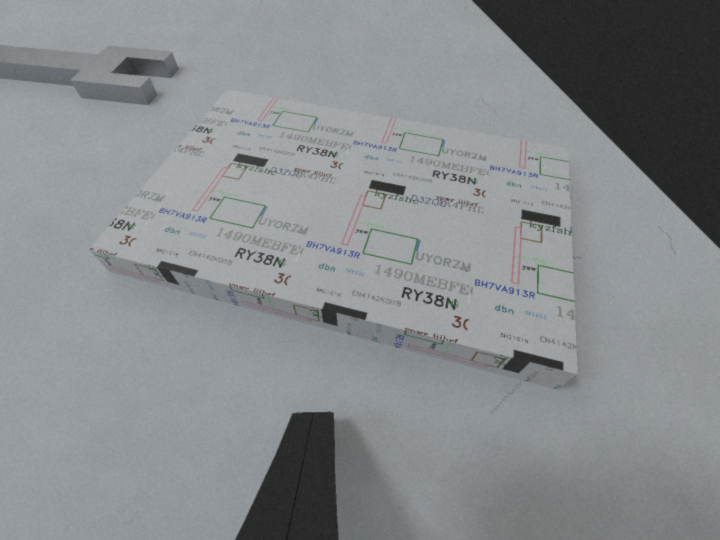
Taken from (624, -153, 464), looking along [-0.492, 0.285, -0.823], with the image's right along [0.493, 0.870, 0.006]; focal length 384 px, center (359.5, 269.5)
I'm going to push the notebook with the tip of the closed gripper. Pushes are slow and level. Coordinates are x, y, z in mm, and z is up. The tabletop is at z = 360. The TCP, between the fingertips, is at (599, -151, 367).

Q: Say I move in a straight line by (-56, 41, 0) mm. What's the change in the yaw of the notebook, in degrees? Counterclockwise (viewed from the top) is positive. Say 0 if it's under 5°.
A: 0
